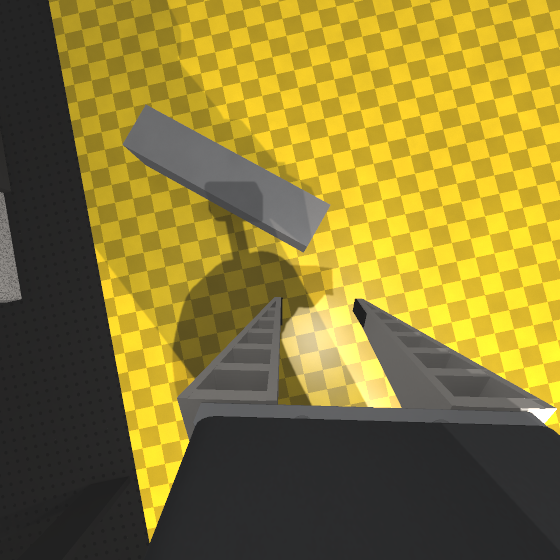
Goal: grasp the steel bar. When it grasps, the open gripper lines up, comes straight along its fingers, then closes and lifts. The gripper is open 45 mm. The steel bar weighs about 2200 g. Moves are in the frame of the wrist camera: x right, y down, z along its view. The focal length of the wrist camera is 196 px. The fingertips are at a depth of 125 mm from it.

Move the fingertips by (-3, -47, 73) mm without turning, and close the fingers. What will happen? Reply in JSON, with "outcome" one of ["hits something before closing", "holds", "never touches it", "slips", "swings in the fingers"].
{"outcome": "slips"}

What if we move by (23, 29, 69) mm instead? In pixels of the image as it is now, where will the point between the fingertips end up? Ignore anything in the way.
(327, 325)

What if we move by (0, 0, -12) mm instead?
(322, 306)

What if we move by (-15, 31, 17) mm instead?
(292, 344)

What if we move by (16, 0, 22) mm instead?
(333, 300)

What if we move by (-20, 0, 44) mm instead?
(284, 297)

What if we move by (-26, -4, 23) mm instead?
(277, 295)

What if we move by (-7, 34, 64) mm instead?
(298, 331)

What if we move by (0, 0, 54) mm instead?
(306, 296)
